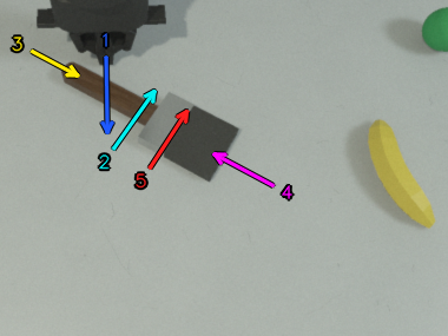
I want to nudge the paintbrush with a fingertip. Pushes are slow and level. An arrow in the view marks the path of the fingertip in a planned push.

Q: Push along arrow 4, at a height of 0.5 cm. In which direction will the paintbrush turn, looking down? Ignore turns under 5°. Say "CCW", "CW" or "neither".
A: neither

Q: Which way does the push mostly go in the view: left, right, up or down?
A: left
